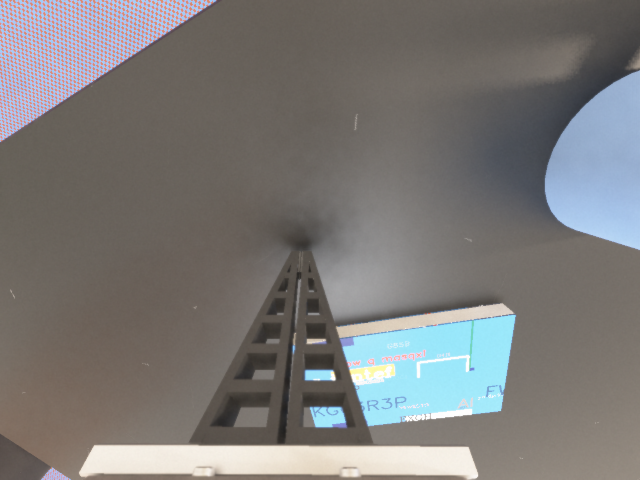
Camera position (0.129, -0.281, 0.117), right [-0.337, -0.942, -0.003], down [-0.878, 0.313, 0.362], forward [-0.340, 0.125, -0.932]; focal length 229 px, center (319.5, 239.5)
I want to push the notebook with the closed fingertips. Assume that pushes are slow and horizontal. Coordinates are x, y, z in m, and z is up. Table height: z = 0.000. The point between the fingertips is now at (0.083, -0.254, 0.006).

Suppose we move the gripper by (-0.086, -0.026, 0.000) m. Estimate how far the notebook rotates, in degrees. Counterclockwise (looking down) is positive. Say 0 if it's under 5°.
0
